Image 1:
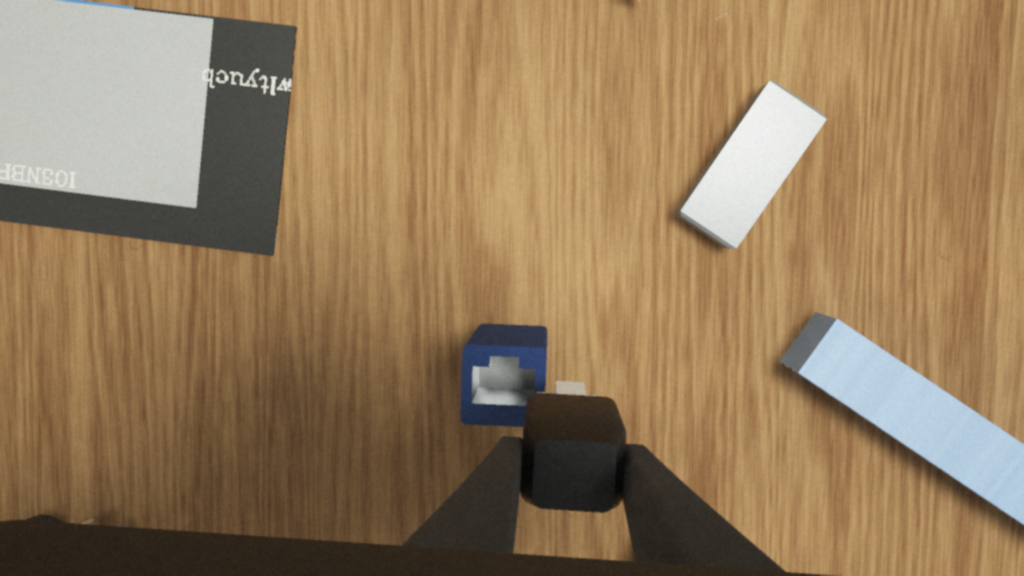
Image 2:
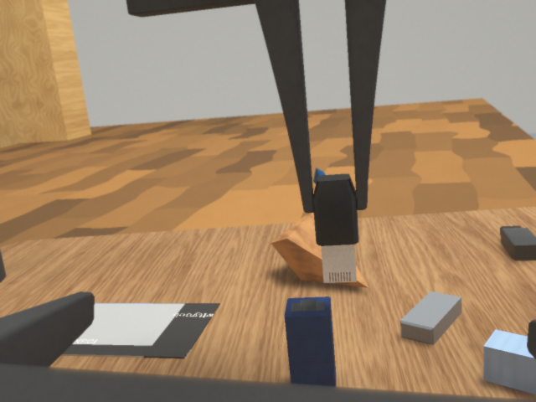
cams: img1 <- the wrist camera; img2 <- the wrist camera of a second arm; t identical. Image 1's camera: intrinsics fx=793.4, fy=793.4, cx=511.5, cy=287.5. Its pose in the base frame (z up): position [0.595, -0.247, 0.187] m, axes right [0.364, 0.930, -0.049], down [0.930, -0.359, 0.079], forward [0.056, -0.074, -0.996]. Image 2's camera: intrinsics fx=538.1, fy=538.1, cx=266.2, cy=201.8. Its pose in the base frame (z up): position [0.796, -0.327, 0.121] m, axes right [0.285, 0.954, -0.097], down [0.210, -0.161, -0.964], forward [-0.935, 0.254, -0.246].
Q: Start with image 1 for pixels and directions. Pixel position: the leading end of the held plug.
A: [568, 411]
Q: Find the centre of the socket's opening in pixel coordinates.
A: [503, 386]
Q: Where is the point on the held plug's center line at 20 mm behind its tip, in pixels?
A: [570, 440]
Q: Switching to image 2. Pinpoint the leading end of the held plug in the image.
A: [340, 279]
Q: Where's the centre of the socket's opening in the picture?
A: [308, 306]
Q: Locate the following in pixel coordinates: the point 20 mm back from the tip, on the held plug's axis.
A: [336, 226]
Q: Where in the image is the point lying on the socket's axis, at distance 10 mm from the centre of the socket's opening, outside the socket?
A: [305, 281]
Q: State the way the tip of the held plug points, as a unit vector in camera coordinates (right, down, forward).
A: [0.10, 0.96, 0.25]
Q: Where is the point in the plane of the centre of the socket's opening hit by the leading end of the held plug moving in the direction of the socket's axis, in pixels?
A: [342, 307]
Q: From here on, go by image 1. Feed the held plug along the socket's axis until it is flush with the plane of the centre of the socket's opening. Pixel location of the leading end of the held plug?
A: [567, 398]
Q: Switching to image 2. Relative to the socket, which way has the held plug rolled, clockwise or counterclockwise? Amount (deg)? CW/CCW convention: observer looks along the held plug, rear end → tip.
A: 1° clockwise
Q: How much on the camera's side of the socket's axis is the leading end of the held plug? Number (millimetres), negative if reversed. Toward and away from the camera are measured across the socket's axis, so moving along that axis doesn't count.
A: 2.4
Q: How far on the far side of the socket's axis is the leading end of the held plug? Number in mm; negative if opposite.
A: -2.4
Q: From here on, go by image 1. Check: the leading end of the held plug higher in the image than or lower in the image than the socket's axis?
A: lower
